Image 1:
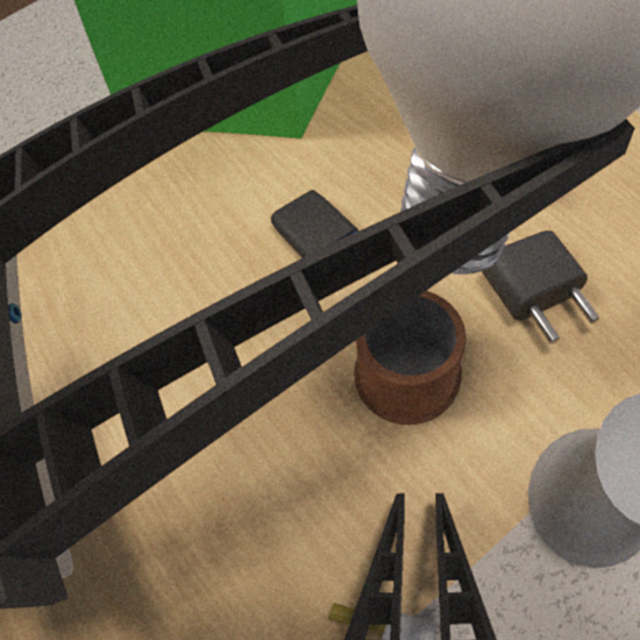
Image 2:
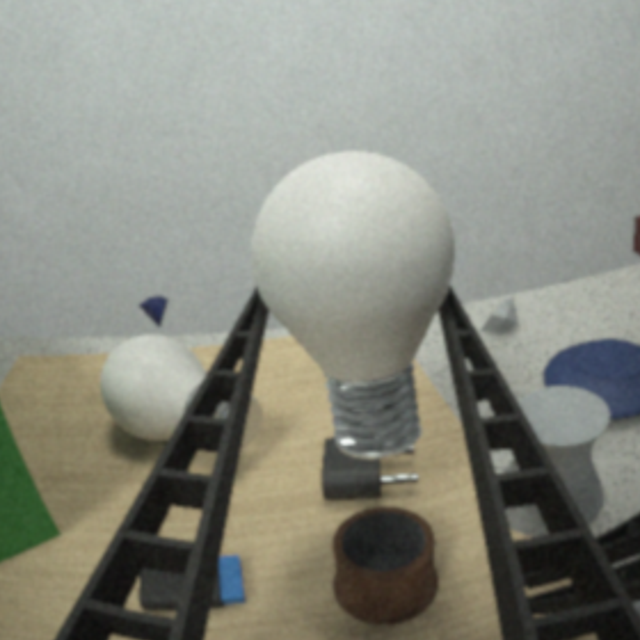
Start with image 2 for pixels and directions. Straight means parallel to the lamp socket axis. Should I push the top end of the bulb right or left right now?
Right
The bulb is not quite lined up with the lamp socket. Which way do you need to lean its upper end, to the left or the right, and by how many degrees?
To the right, 4°
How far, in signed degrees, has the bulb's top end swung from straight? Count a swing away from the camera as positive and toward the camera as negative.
+10°
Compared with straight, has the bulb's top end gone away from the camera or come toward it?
Away
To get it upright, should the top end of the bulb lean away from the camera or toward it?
toward
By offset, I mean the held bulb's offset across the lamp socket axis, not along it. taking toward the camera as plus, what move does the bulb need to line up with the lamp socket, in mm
+8.6 mm
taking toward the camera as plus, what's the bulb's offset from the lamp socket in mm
-8.6 mm
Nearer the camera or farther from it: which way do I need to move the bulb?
Nearer the camera.
